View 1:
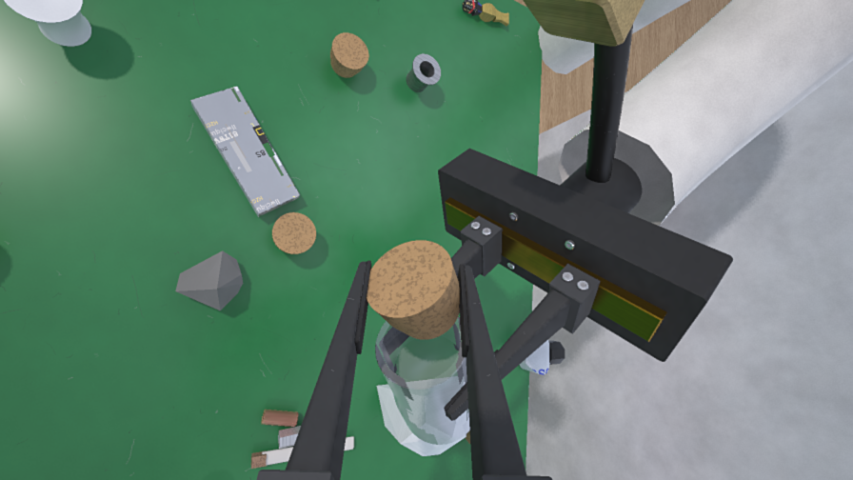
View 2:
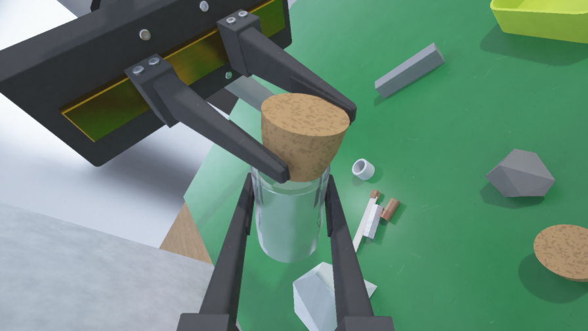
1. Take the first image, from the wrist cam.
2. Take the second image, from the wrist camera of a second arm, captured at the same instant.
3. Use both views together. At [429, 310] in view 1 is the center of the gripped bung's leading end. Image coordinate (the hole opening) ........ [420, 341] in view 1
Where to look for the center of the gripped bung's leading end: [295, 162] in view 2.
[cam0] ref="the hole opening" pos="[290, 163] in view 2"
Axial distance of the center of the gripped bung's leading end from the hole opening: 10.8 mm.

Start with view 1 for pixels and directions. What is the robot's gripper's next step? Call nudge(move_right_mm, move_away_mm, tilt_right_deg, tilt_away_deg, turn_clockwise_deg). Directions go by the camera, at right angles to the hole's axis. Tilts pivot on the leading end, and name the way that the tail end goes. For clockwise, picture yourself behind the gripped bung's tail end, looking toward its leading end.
nudge(-7.0, -6.9, 11, -2, 0)

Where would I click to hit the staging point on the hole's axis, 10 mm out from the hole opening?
[417, 329]

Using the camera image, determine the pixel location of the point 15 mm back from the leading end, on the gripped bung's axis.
[416, 290]

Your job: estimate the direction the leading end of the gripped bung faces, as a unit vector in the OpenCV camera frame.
[0.33, 0.64, 0.70]

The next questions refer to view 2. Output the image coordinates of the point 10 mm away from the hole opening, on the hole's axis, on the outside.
[290, 148]

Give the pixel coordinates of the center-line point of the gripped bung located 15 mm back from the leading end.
[301, 133]

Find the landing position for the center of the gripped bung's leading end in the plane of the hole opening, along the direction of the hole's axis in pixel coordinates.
[295, 177]

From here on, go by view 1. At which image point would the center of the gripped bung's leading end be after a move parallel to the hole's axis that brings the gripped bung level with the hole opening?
[432, 323]
